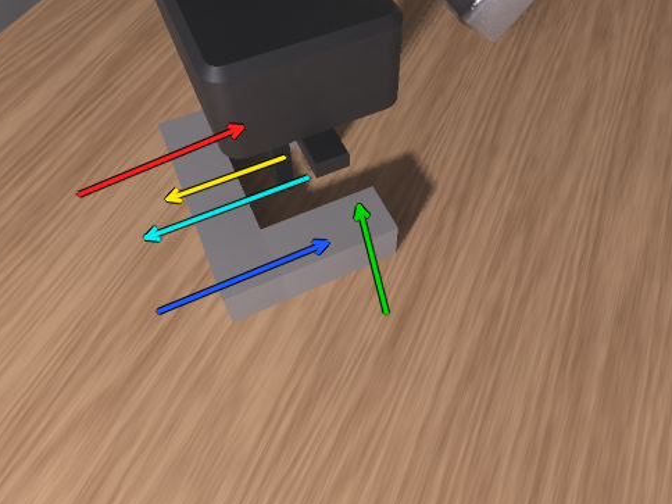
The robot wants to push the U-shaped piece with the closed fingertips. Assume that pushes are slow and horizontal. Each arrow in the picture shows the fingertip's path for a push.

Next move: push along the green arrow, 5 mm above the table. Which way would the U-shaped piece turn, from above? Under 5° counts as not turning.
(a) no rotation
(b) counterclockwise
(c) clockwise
b

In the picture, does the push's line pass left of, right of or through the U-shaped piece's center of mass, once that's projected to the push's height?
Right of it

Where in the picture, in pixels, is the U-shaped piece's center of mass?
(259, 192)
